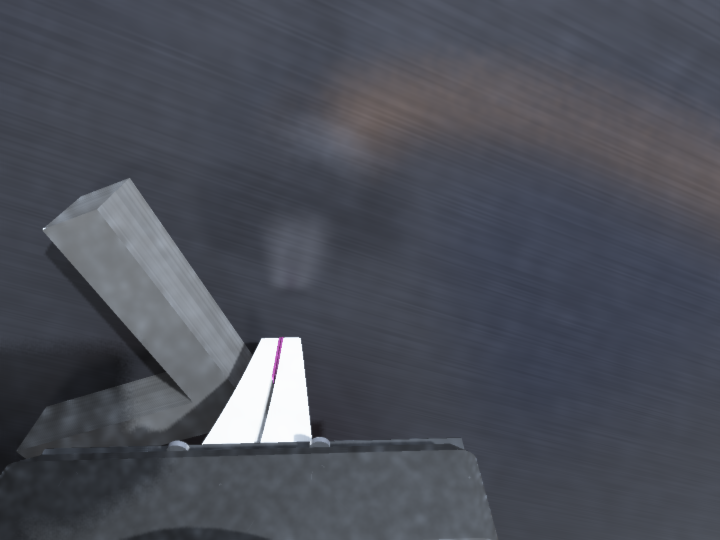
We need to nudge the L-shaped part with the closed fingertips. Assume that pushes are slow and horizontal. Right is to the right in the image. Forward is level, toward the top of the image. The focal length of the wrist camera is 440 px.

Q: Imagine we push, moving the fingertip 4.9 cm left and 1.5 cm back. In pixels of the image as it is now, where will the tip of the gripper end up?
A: (156, 372)

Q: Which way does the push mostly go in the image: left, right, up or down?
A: left

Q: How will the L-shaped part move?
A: It slides along with almost no turn.
